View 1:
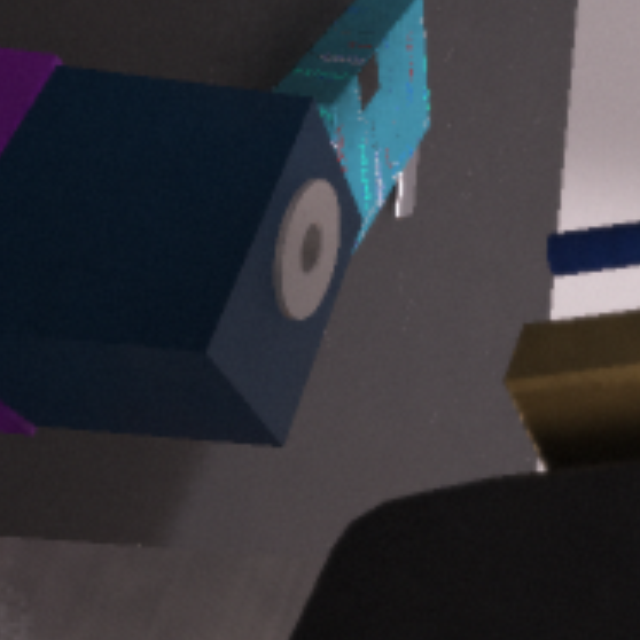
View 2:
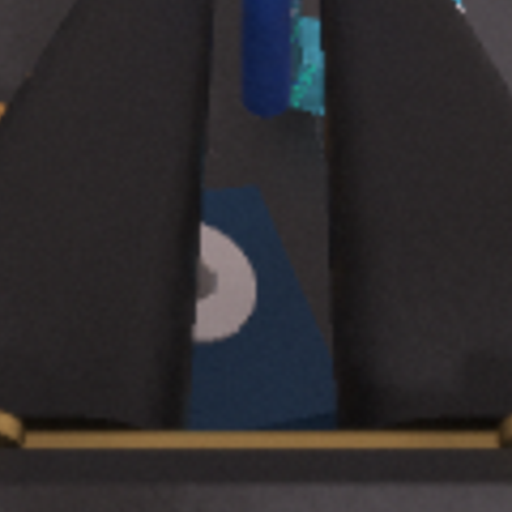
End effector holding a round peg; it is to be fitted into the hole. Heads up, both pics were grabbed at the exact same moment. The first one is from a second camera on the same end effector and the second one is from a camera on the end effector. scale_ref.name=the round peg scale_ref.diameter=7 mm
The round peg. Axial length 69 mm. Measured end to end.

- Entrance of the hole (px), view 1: (312, 249)
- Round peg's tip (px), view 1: (554, 255)
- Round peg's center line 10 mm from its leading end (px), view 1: (616, 246)
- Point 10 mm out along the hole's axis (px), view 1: (382, 256)
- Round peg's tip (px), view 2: (266, 98)
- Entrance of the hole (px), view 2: (191, 277)
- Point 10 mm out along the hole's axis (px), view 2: (211, 235)
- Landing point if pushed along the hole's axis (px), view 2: (193, 250)
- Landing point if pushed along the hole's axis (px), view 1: (325, 229)
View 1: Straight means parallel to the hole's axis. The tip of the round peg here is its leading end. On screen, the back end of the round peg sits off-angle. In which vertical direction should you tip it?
Down
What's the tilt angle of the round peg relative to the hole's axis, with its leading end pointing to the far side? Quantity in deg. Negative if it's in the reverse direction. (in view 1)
13
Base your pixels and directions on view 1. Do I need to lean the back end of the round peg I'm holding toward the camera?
No.
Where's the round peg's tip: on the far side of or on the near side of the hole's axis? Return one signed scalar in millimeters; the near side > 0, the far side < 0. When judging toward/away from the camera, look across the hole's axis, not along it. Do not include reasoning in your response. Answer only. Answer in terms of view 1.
-3.9
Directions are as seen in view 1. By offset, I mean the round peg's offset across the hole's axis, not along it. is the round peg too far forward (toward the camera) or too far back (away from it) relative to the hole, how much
too far back, 3.9 mm
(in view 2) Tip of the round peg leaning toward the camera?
No
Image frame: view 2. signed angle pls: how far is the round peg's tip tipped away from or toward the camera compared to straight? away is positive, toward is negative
+7°
